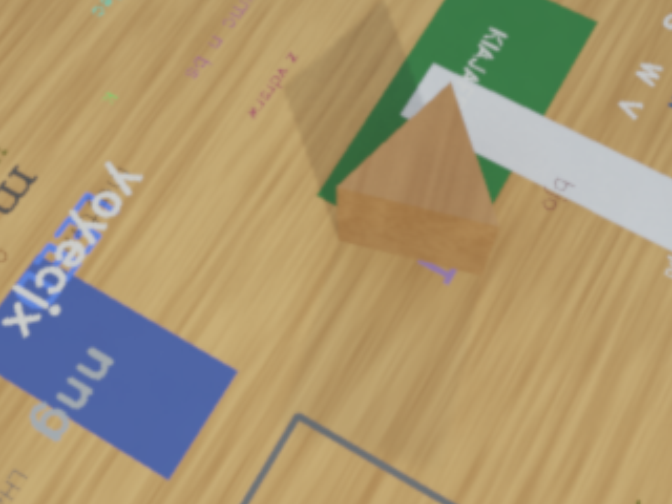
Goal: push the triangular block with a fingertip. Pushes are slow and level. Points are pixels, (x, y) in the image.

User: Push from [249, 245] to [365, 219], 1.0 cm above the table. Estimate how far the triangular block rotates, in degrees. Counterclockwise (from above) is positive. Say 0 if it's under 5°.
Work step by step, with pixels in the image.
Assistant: In the image, it goes mostly right.
The center of mass is at [424, 192]. Projected to the push's height, it's at [421, 206].
The push's line passes through the center of mass.
Pushing right, through the center of mass, slides it with almost no turn.
Answer: 0
